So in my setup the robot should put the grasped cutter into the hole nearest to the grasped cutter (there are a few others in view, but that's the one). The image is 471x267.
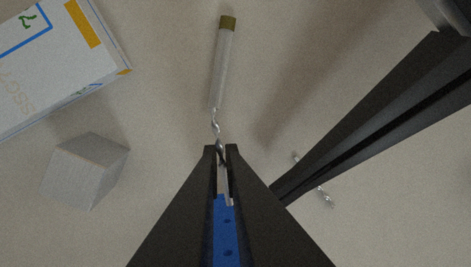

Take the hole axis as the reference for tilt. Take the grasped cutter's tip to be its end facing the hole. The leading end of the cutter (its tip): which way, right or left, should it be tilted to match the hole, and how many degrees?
Left, 5°

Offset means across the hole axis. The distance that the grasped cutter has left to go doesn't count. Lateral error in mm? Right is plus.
2.8 mm

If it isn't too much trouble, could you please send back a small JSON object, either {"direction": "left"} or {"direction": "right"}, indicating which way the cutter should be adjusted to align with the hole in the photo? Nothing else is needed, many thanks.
{"direction": "left"}

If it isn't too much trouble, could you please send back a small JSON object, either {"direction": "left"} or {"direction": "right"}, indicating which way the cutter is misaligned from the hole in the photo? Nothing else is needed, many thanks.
{"direction": "right"}
